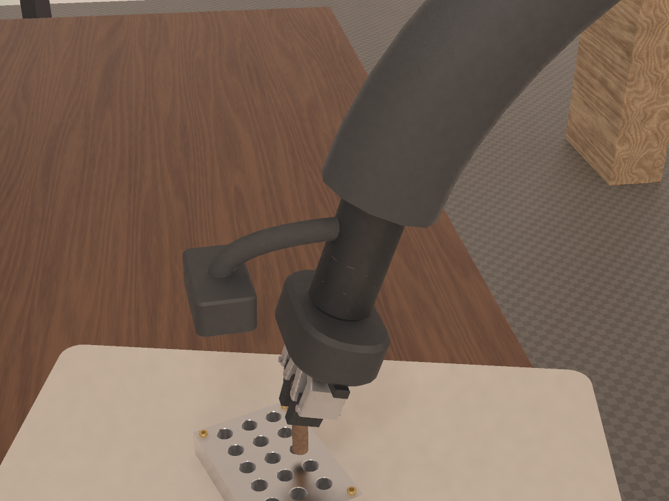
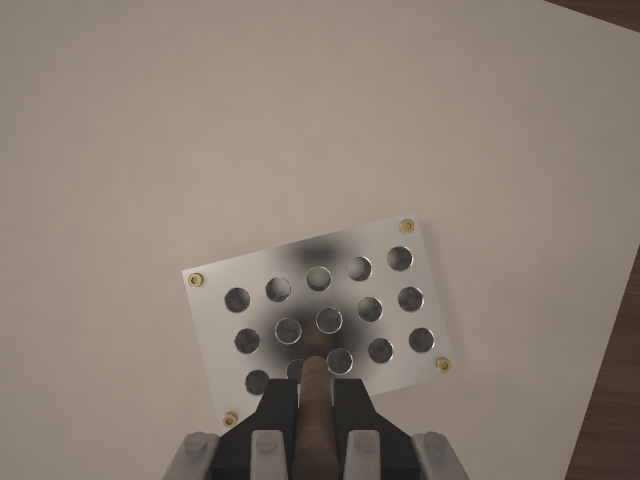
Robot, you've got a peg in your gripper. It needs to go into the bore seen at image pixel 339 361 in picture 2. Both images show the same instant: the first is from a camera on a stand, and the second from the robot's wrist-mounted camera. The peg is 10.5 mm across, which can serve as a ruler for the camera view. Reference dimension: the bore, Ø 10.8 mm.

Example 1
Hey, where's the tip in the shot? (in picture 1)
(300, 449)
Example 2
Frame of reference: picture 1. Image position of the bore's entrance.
(297, 448)
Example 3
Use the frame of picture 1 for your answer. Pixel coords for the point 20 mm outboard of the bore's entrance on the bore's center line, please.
(297, 425)
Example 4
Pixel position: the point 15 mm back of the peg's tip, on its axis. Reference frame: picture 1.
(300, 432)
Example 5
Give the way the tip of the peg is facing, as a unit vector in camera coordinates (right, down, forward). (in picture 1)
[-0.01, 0.86, 0.51]
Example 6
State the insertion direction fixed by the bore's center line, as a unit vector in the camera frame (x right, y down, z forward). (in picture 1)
[-0.01, 0.86, 0.51]
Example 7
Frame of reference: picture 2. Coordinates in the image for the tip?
(315, 368)
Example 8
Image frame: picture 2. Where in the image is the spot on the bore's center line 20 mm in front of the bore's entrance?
(344, 382)
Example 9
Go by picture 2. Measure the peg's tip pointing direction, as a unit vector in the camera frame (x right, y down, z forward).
[0.00, 0.02, 1.00]
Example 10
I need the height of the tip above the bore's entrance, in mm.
8.5 mm
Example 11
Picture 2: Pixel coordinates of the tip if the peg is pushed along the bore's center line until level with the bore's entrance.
(315, 360)
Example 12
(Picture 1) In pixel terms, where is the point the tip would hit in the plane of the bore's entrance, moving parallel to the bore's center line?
(300, 459)
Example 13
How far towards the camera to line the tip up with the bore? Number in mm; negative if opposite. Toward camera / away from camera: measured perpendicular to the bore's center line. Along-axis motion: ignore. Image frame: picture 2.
-1.5
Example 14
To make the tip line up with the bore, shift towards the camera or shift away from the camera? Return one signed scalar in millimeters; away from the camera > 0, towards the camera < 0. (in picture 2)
1.5
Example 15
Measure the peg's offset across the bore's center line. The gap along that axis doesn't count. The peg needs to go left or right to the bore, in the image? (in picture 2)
Right
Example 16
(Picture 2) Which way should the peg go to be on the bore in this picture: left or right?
right
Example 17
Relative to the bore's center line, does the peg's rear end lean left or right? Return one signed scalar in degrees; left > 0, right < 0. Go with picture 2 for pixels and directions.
0
